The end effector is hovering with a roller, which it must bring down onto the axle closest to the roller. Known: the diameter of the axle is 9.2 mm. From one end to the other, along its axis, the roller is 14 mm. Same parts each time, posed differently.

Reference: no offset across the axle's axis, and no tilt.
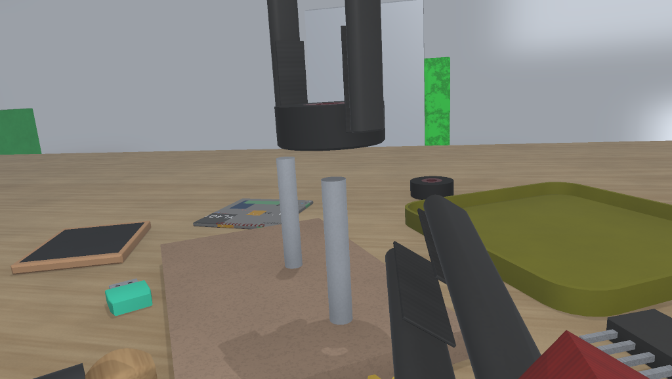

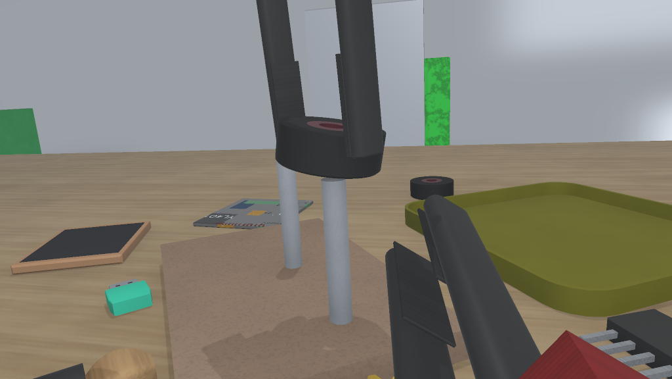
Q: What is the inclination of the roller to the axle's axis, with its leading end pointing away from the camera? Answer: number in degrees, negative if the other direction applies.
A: 4
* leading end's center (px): (327, 164)
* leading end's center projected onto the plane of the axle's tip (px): (328, 178)
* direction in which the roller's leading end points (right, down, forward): [-0.12, 0.95, 0.29]

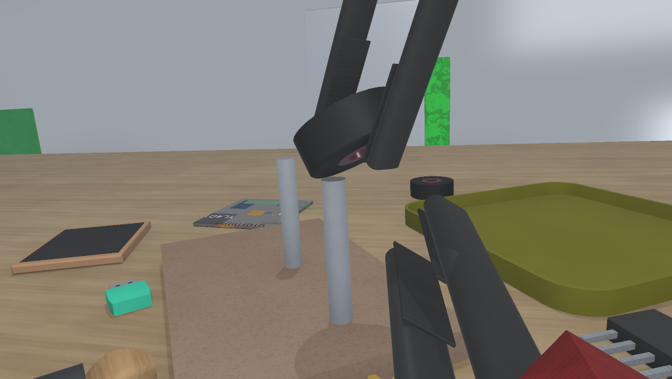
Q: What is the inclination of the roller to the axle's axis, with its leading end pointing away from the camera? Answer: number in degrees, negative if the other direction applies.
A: -21
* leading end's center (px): (361, 153)
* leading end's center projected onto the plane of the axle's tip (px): (362, 181)
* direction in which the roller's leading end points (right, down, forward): [0.44, 0.89, -0.14]

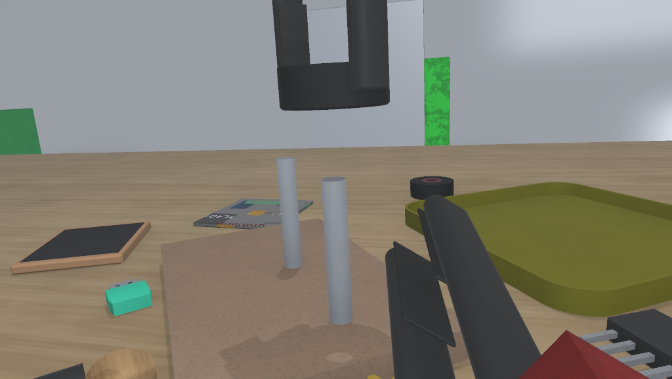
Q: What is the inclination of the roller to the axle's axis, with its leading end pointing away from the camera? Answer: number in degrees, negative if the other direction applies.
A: 0
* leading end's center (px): (334, 106)
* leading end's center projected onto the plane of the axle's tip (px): (338, 178)
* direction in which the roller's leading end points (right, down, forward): [0.05, 0.97, 0.22]

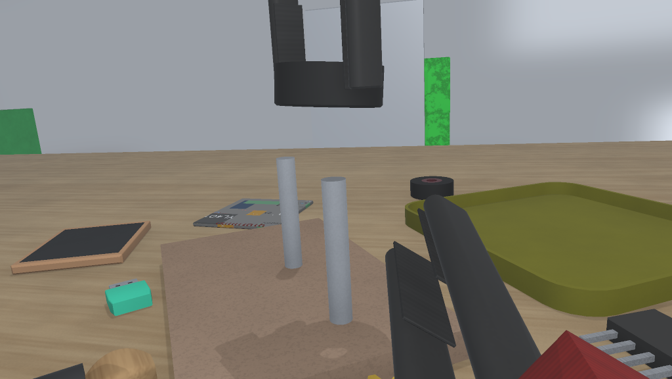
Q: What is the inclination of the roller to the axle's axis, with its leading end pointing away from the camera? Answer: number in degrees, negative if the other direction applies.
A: -1
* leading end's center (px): (328, 106)
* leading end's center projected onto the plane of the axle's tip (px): (332, 177)
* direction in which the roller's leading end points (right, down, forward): [-0.02, 0.98, 0.20]

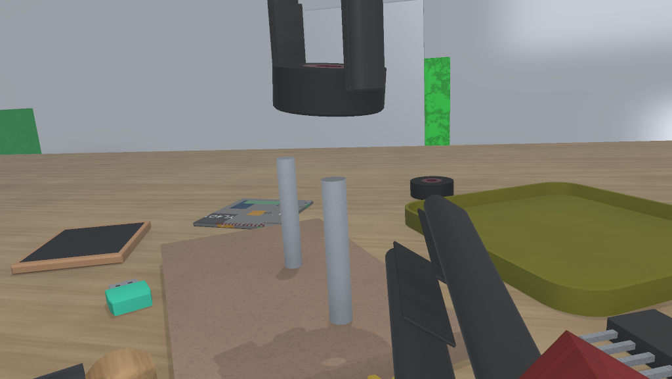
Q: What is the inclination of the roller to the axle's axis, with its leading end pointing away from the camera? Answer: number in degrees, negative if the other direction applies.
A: 6
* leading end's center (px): (328, 107)
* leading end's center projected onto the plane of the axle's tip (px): (332, 180)
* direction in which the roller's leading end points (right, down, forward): [-0.03, 0.95, 0.32]

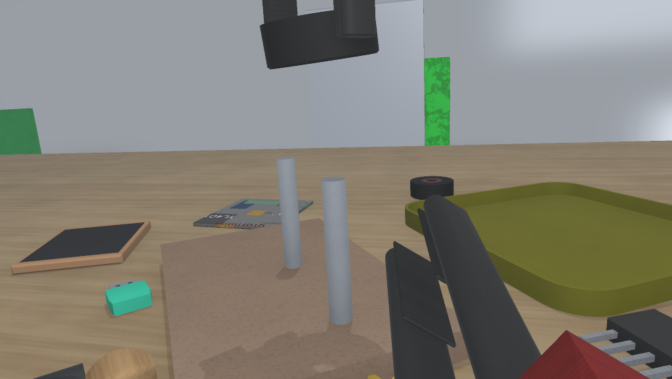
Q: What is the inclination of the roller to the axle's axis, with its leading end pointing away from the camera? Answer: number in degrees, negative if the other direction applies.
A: 4
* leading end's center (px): (323, 61)
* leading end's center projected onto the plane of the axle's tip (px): (330, 179)
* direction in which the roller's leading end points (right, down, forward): [0.15, 0.95, 0.28]
